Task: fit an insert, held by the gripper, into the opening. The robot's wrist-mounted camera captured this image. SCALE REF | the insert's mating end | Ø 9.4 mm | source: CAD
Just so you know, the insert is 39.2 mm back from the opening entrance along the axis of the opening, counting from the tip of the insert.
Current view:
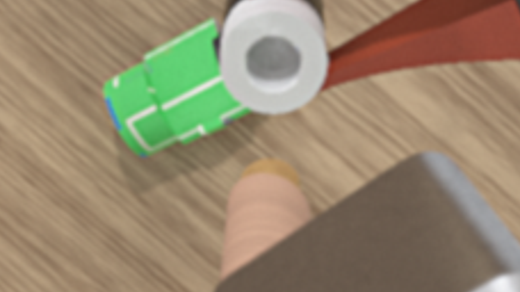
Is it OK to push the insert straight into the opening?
Yes. It's lined up and straight, so push it straight in.
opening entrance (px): [273, 64]
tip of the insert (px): [270, 183]
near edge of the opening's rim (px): [273, 37]
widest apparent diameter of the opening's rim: 55 px
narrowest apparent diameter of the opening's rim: 52 px
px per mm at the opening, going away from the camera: 5.2
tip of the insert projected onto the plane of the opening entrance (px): [272, 63]
